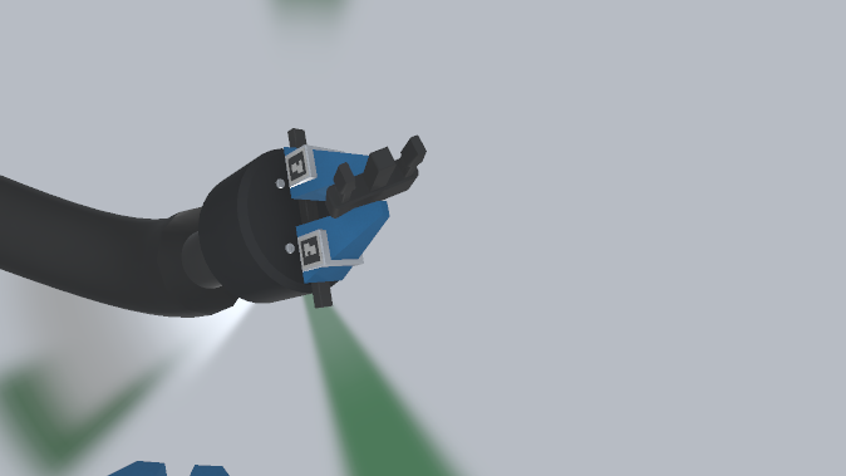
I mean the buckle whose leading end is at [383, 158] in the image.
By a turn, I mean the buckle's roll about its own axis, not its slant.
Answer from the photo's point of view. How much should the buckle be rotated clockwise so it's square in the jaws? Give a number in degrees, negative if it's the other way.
14
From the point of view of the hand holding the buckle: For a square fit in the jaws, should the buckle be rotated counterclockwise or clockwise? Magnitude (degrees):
Counterclockwise, 14°
